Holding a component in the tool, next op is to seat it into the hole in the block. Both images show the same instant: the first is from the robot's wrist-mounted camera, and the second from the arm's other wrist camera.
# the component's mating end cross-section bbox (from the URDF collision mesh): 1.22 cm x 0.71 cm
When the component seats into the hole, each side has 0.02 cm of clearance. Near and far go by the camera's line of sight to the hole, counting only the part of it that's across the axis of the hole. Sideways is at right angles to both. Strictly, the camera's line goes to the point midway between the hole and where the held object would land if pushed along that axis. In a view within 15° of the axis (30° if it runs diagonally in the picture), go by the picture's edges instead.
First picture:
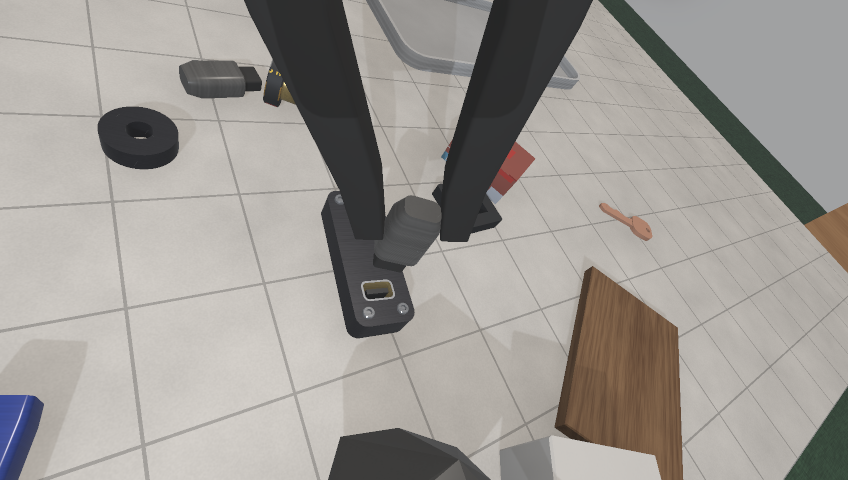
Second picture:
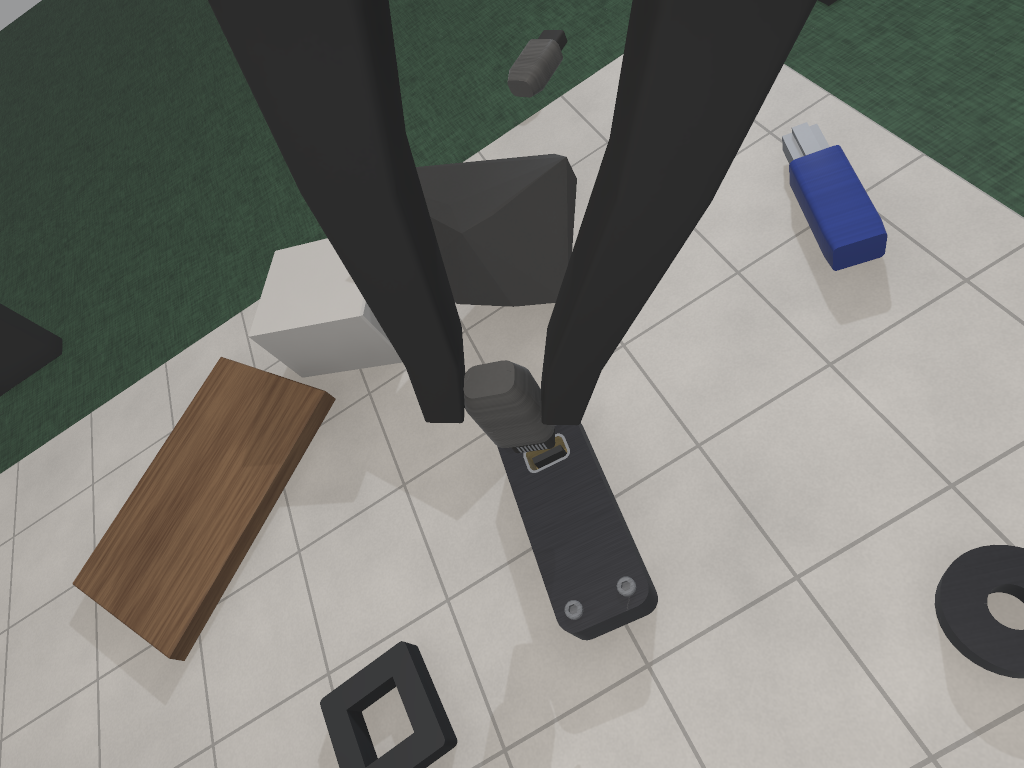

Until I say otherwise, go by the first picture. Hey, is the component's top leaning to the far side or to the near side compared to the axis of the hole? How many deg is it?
1 degree to the near side

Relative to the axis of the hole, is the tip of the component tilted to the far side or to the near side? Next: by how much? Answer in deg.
1 degree to the far side

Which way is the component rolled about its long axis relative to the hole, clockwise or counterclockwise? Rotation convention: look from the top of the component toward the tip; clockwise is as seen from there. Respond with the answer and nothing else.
Clockwise

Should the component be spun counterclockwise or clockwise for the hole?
Counterclockwise

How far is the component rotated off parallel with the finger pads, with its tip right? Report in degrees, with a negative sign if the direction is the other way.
-21

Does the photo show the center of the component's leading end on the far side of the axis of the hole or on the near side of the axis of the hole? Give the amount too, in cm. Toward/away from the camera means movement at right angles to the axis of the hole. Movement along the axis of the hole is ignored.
0.2 cm to the far side

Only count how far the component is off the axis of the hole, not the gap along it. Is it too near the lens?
No

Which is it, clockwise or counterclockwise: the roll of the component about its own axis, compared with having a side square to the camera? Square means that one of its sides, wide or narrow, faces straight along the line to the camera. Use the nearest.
Counterclockwise

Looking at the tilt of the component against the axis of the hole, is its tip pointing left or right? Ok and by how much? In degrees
2 degrees right

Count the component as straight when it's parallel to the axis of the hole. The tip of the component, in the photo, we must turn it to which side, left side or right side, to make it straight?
left
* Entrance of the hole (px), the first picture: [378, 290]
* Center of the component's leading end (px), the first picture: [388, 262]
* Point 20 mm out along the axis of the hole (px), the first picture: [396, 266]
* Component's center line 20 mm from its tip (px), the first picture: [406, 234]
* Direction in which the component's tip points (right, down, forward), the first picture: [-0.39, 0.54, 0.75]
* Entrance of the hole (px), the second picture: [546, 453]
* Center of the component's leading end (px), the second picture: [534, 439]
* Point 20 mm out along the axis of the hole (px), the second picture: [522, 425]
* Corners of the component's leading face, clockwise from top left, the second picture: [514, 431], [554, 425], [555, 448], [513, 454]
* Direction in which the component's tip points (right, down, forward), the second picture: [0.34, 0.48, 0.81]
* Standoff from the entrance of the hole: 1.7 cm
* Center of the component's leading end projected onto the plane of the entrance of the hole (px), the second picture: [553, 462]
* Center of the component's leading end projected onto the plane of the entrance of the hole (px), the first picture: [373, 282]

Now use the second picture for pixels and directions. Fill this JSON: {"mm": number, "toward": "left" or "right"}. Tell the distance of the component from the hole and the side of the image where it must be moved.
{"mm": 2, "toward": "left"}

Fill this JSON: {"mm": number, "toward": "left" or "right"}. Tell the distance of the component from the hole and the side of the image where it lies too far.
{"mm": 2, "toward": "right"}
